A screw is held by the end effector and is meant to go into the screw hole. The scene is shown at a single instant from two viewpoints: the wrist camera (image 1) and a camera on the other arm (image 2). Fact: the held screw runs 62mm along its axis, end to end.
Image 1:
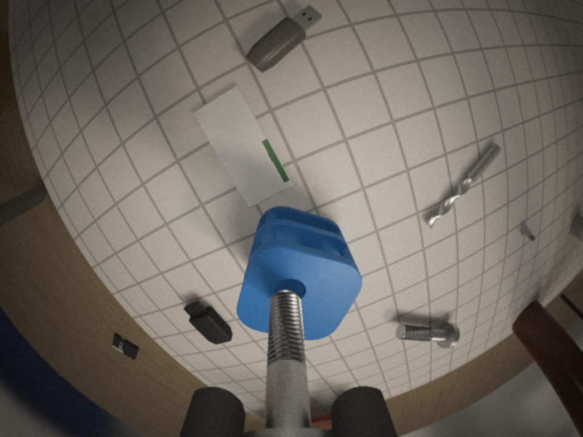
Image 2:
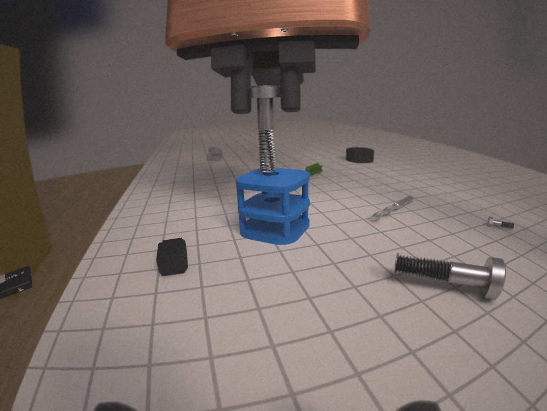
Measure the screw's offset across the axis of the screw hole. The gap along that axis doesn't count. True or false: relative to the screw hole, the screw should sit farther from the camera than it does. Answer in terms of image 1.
False
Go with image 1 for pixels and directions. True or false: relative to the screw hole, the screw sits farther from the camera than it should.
True
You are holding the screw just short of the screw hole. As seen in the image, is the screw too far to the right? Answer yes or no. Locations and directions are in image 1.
No
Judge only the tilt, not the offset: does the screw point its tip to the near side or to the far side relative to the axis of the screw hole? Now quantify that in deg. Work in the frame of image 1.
0°
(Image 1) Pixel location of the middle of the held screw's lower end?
(285, 300)
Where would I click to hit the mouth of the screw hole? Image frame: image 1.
(290, 291)
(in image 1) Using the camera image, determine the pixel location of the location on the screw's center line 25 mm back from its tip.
(286, 352)
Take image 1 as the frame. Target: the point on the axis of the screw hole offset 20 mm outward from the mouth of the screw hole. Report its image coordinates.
(291, 329)
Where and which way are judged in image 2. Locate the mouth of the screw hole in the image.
(270, 173)
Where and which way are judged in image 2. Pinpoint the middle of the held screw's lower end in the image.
(267, 171)
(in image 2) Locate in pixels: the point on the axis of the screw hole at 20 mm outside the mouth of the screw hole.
(269, 147)
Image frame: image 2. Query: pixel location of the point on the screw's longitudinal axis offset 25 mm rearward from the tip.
(266, 137)
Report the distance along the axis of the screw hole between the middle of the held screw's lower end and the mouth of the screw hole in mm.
3 mm
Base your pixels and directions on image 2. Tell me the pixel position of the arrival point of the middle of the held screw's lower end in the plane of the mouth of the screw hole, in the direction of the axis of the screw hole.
(267, 174)
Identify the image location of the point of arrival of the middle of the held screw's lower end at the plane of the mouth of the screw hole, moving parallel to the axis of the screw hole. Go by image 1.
(285, 296)
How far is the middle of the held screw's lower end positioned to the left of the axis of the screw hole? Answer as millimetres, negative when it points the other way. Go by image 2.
2
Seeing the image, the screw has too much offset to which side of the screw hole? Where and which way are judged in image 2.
The left
